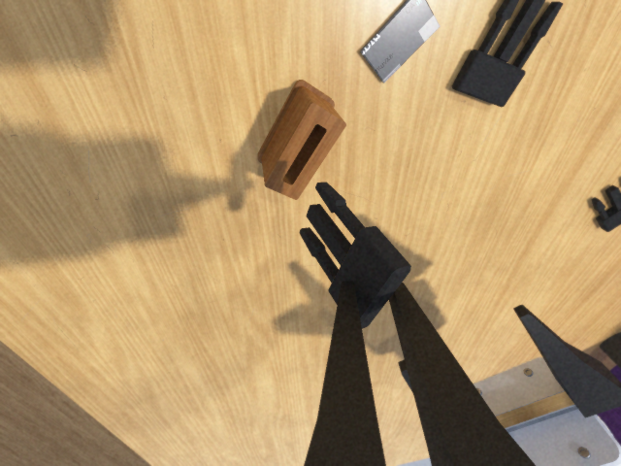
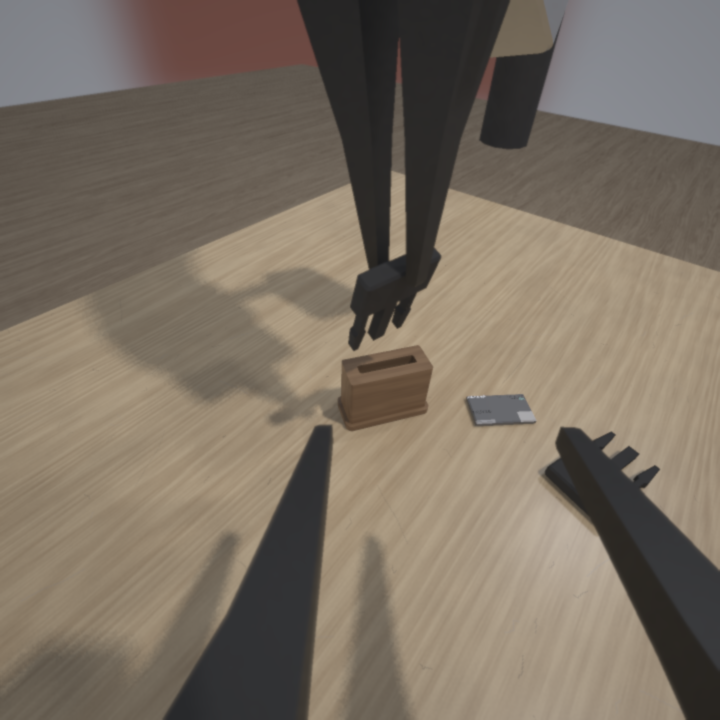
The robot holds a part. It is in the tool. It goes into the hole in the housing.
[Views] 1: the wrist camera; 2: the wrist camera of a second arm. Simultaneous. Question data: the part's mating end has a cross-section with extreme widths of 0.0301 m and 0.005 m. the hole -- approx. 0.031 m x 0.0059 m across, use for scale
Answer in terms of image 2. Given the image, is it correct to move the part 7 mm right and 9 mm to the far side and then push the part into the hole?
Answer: No. Swing the part's rear end 8.9° left and 18.3° to the far side, pivoting on its leading end. Turn it 17.6° clockwise, as seen from its rear end. Then make that move, and guide it straight in.
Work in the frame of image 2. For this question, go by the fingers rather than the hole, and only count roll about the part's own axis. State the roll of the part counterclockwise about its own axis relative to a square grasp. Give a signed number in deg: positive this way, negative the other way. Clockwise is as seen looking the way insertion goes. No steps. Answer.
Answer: -18.8
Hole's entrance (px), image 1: (303, 156)
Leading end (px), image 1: (312, 209)
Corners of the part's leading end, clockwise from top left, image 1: (317, 182), (327, 181), (308, 232), (298, 233)
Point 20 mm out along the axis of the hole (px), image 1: (311, 177)
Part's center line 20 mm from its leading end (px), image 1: (337, 243)
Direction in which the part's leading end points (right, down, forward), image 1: [-0.46, -0.68, 0.57]
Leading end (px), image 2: (375, 334)
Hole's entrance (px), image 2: (387, 364)
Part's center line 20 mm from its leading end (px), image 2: (384, 309)
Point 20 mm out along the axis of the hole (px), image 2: (390, 333)
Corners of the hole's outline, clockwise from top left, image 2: (356, 366), (413, 354), (417, 362), (360, 374)
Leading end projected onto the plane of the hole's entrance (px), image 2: (372, 375)
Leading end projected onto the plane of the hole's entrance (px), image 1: (302, 179)
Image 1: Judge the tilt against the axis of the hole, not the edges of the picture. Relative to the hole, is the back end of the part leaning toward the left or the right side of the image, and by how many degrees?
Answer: Toward the right side, 13.8 degrees
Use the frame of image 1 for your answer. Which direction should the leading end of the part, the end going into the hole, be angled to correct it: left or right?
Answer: right
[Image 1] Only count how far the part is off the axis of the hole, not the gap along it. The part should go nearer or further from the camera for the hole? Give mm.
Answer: Nearer, 11 mm.
